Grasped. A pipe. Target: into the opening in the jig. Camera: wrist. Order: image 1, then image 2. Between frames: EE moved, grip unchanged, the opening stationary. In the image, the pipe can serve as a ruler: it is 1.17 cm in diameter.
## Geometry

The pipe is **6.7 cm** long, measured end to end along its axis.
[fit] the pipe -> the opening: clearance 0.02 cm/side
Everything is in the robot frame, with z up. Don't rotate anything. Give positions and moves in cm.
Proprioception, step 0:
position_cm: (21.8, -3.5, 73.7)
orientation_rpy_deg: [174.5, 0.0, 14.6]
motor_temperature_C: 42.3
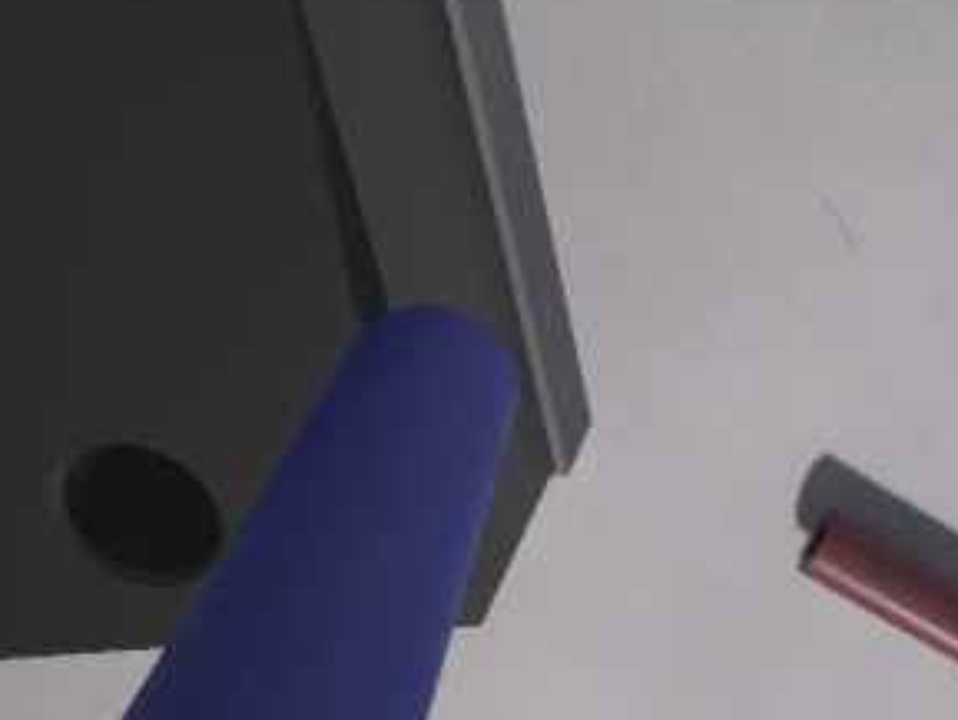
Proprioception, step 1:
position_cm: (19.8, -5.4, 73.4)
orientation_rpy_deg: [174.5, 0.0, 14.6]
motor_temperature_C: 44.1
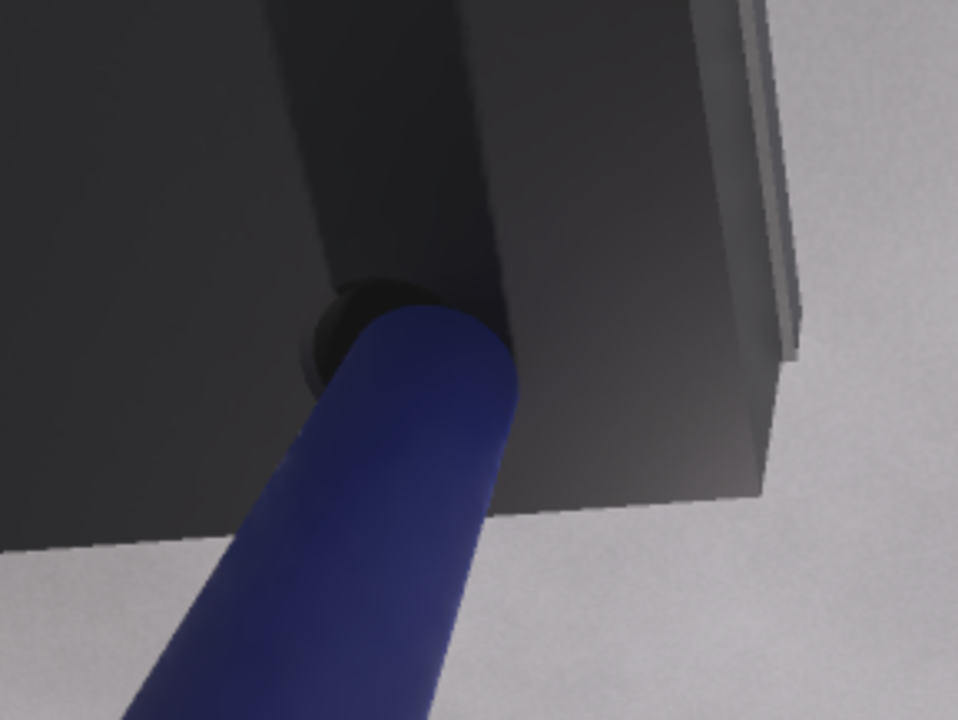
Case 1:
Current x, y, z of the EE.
(19.8, -5.4, 73.4)

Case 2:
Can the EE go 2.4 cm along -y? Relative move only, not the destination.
(0.0, -2.4, 0.0)

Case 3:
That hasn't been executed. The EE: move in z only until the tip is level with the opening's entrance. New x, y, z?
(19.8, -5.4, 73.3)

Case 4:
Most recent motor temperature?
44.1 C

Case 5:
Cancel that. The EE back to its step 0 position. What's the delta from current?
(2.0, 1.9, 0.3)
